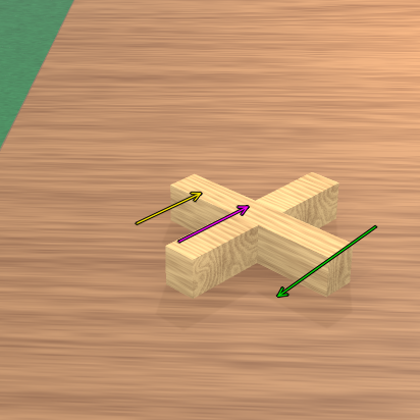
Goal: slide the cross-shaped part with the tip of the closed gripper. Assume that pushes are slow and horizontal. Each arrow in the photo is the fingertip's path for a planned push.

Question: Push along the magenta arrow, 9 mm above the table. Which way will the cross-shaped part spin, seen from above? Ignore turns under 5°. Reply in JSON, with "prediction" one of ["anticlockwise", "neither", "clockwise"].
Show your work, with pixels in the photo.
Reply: The push goes from (179, 241) to (247, 206).
In the photo, it goes mostly right.
The center of mass is at (256, 231).
The push's line passes above the center of mass.
Pushing right, above the center of mass, turns it clockwise.
Answer: {"prediction": "clockwise"}
